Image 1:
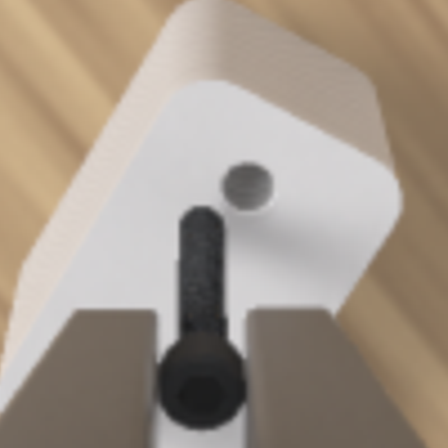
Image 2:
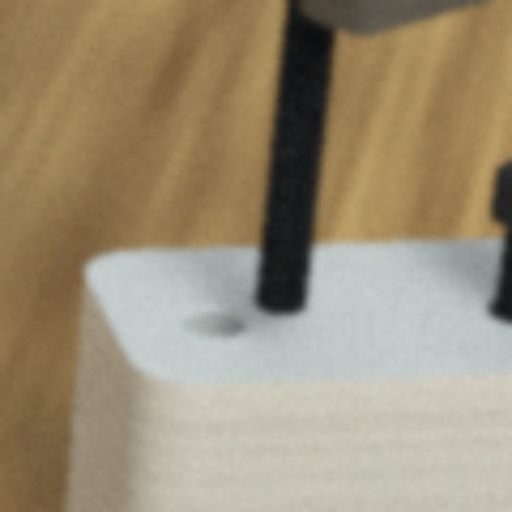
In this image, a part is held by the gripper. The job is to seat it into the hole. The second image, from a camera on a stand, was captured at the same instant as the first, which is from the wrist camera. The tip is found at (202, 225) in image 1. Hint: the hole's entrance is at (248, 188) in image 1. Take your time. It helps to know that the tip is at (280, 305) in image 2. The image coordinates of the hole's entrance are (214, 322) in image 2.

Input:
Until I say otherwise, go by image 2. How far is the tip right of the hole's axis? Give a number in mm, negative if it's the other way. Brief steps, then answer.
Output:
Tip at (280, 305), hole at (214, 322)
Gap along the axis ≈ 2.3 mm
Pushed straight in, it lands at (277, 333)
Its miss has a component of 63.4 px right
Scale that way ≈ 13.92 px/mm
Offset = 63.4 / 13.92 = 4.6 mm
So: 4.6
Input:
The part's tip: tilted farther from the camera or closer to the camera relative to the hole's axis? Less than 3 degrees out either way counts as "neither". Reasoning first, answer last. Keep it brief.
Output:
If it were straight, the part would be seen about 65° from end-on
It's seen about 65° from end-on
Its back end leans 65 - 65 = 0°
So: neither
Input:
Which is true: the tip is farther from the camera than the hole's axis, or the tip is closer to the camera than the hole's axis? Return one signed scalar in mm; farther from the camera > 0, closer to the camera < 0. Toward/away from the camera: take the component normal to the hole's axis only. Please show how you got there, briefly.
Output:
Image 2: tip at (280, 305), hole at (214, 322)
Image 1: tip at (202, 225), hole at (248, 188)
Let g be the gap along the axis, d the offset away from image 2's camera, and s the offset to the right in image 2
s ≈ 4.6 mm
In image 2 it looks 1.6 mm out along the axis: 0.9 g + 0.43 d = 1.6
In image 1 it looks -4.1 mm across the axis (right is positive): 0.64 d - 0.77 s = -4.1
Solving: g = 2.2 mm, d = -0.9 mm
So: -0.9
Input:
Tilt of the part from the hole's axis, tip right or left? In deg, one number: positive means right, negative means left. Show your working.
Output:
Tip at (280, 305)
20 mm back along its center line: (307, 47)
If it were straight, that would be at (307, 47)
The difference has a component of 0.0 px left
At about 14.49 px/mm, that's 0.0 / 14.49 = 0.0 mm
Its back end leans asin(0.0 / 20) = 0° that way
So: 0
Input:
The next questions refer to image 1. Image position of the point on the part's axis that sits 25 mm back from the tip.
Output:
(202, 370)
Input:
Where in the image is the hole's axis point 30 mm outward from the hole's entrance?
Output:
(258, 358)
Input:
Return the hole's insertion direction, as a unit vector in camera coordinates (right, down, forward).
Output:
[-0.03, -0.34, 0.94]
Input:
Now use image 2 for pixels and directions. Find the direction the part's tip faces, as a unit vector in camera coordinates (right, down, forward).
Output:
[-0.01, 0.88, 0.47]
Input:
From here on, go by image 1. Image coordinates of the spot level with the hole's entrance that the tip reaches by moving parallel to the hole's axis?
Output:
(202, 214)
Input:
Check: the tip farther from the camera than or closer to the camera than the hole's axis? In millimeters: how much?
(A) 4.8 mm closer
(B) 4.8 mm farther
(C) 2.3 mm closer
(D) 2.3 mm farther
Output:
D
